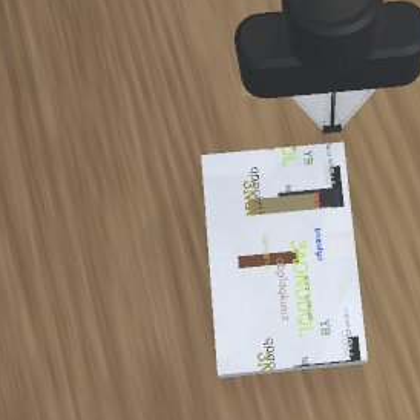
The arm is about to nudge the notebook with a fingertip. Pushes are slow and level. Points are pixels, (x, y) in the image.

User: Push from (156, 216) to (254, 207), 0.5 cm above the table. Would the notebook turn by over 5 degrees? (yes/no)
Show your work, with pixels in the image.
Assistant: In the image, it goes mostly right.
The center of mass is at (282, 257).
The push's line passes above the center of mass.
Pushing right, above the center of mass, turns it clockwise.
Answer: yes
